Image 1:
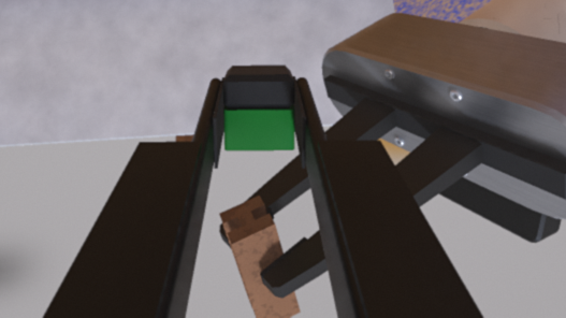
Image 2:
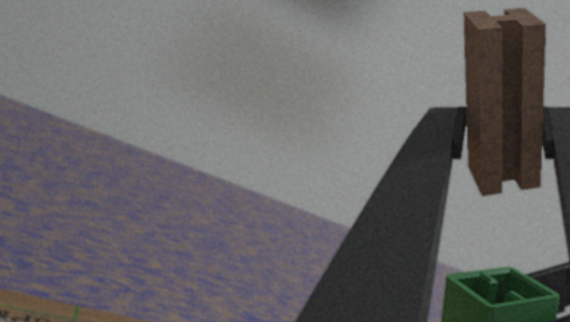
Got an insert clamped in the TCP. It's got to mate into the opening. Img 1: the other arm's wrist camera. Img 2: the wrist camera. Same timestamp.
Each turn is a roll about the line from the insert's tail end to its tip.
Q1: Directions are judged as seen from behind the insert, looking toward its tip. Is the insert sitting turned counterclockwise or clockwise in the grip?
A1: Counterclockwise

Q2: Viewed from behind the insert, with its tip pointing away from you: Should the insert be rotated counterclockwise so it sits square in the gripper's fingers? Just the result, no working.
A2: No

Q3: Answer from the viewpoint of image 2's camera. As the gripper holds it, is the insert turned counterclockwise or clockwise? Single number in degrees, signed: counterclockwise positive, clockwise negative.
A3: 16
